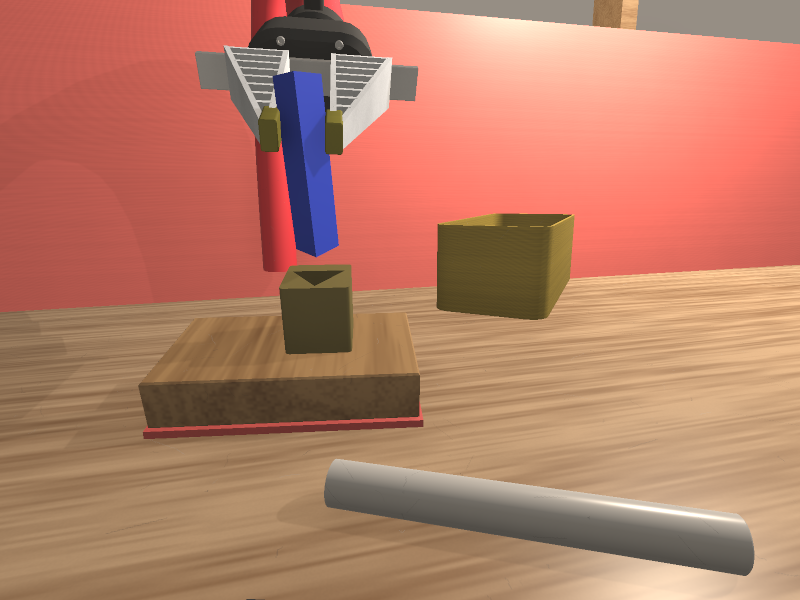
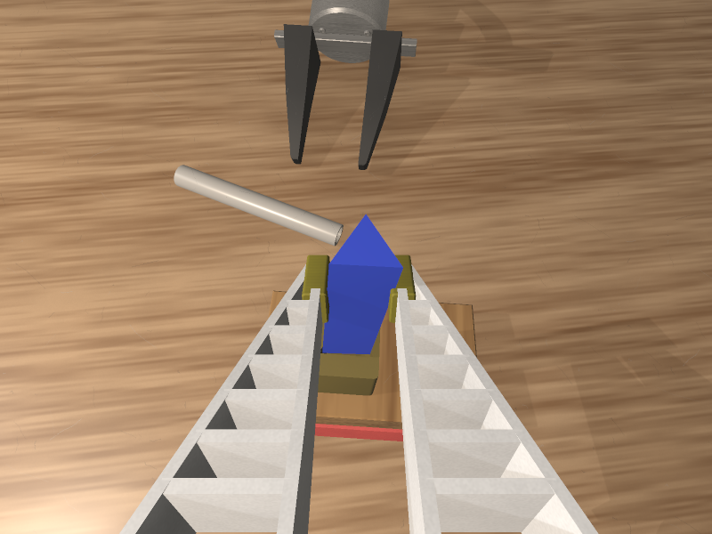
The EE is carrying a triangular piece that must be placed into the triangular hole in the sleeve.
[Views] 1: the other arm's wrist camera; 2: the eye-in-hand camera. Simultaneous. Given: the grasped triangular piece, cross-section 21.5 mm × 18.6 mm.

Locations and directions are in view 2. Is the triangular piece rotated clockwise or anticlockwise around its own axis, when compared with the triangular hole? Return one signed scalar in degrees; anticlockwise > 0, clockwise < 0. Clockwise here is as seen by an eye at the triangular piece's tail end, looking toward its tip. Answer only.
+3

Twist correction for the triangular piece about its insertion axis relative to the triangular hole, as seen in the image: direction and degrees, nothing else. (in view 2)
clockwise 3°

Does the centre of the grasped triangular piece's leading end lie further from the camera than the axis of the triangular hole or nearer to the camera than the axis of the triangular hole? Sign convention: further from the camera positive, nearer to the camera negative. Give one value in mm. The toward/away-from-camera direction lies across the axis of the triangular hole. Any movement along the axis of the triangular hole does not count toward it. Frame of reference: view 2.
-4.6
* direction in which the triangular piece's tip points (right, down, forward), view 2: [-0.10, 0.49, 0.87]
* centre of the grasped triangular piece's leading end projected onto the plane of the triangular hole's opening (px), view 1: (318, 272)
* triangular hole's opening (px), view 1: (317, 275)
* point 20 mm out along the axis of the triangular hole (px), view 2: (347, 324)
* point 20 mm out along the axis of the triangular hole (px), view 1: (315, 235)
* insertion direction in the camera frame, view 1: [0.00, 0.93, 0.36]
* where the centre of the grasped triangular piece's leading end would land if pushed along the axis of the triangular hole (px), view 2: (345, 348)
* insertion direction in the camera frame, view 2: [-0.05, 0.49, 0.87]
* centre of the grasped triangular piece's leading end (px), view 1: (317, 250)

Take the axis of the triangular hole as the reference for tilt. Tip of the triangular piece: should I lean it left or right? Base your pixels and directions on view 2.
Right.
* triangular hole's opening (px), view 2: (346, 339)
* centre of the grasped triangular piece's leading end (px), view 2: (346, 340)
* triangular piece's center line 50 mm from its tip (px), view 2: (356, 291)
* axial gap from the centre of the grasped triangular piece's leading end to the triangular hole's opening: 11.5 mm

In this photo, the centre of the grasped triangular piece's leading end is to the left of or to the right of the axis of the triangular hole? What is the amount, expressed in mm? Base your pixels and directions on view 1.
right, 0.6 mm

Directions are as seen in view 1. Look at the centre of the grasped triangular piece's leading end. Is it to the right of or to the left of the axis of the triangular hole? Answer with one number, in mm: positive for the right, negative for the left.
+0.6
